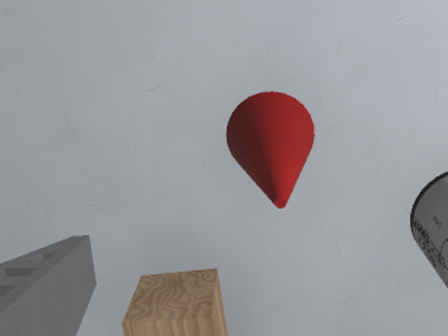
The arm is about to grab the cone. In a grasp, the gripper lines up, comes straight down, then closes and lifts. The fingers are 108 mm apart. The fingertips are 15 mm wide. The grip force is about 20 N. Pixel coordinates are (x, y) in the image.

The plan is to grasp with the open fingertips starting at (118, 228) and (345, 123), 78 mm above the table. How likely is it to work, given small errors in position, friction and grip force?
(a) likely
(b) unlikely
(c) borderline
b
